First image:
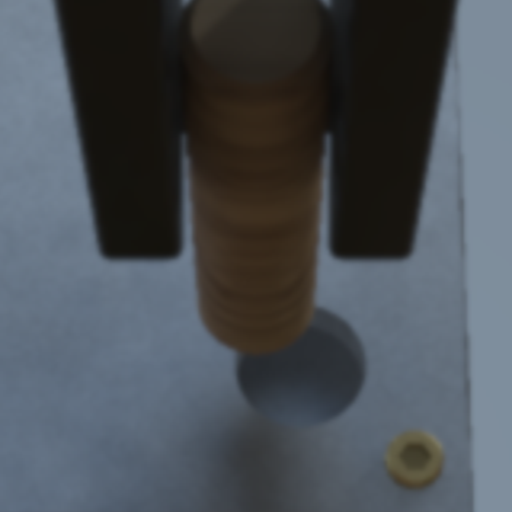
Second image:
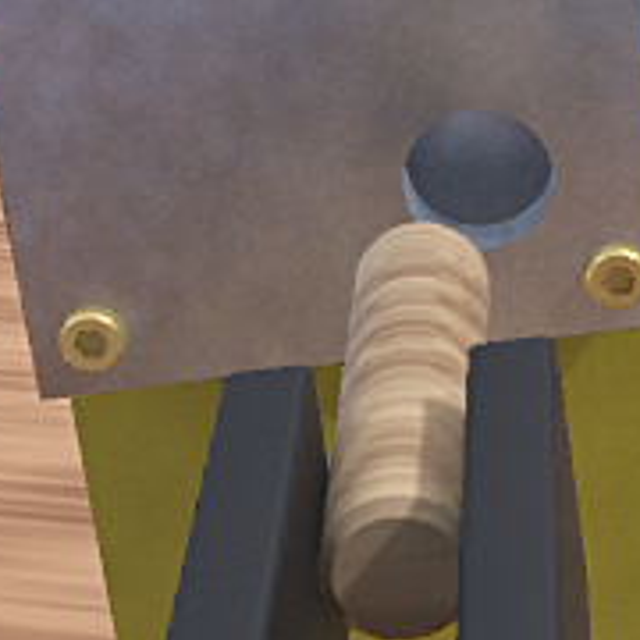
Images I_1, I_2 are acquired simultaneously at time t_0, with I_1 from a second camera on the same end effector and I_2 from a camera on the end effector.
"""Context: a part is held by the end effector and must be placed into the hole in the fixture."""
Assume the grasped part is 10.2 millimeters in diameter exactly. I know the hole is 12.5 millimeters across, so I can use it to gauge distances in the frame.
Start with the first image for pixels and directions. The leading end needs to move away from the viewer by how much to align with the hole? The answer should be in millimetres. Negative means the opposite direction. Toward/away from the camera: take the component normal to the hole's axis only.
1.0

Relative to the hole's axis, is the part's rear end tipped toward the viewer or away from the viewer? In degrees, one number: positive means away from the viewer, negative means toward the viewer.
0

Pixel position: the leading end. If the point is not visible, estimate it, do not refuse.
(255, 304)

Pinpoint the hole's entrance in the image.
(300, 365)

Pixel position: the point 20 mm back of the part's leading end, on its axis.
(255, 198)

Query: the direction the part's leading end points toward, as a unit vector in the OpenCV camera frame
[0.00, 0.30, 0.95]

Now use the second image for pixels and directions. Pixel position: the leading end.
(422, 278)

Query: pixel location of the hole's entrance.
(478, 180)

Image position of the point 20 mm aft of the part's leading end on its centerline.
(413, 396)

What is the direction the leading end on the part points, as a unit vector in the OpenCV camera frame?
[-0.06, -0.30, 0.95]

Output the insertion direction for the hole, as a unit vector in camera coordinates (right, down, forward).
[-0.06, -0.30, 0.95]

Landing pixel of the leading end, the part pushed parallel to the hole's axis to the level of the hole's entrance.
(429, 196)

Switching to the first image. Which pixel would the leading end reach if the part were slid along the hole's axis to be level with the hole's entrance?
(255, 373)
